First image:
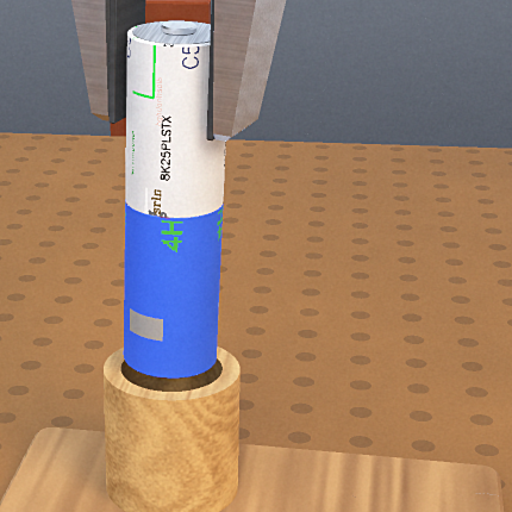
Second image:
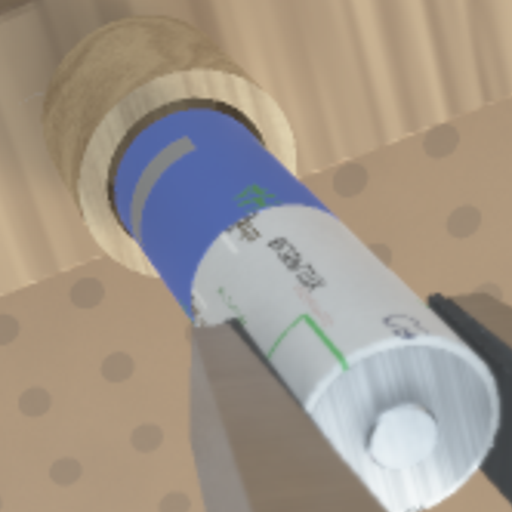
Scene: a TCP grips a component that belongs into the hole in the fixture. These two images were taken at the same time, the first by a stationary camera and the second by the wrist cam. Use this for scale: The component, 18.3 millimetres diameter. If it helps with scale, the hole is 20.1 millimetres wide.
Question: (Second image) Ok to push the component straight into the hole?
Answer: Yes. It's lined up and straight, so push it straight in.
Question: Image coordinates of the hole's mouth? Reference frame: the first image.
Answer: (171, 367)
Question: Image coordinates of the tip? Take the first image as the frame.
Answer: (169, 357)
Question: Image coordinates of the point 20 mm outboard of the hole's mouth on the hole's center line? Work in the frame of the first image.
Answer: (171, 274)
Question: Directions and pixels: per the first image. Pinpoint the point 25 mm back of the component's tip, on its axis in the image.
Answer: (173, 240)
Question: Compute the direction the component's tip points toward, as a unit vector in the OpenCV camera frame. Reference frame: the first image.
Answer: [-0.01, 0.92, 0.40]
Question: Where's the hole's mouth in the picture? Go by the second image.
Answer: (187, 177)
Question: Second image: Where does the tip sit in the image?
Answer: (188, 181)
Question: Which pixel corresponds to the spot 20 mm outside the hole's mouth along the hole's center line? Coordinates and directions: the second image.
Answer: (231, 236)
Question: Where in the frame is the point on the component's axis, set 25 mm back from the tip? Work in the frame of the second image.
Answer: (252, 258)
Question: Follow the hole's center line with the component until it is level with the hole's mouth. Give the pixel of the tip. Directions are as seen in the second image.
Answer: (183, 175)
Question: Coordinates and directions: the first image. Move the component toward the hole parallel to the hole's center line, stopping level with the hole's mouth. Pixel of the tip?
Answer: (169, 366)
